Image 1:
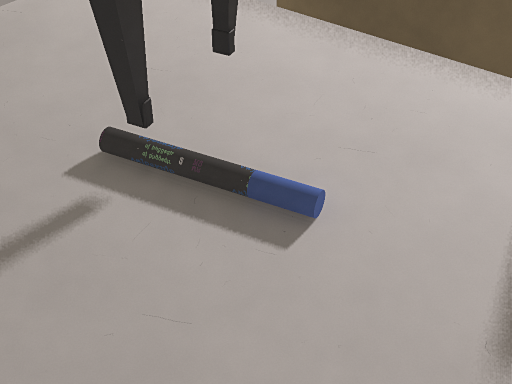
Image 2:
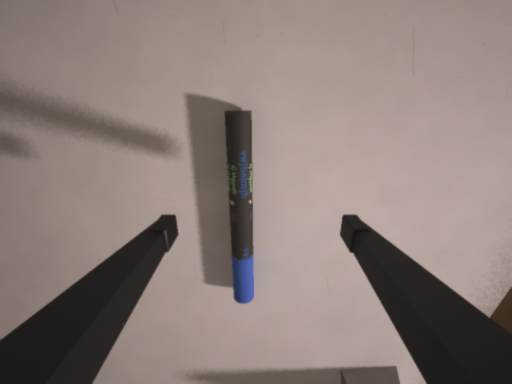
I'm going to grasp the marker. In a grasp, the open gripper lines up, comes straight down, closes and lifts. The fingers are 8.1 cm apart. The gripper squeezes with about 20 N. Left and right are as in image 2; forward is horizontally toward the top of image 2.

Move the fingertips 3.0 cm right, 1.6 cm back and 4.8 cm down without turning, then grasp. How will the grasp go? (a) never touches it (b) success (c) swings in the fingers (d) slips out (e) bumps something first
e
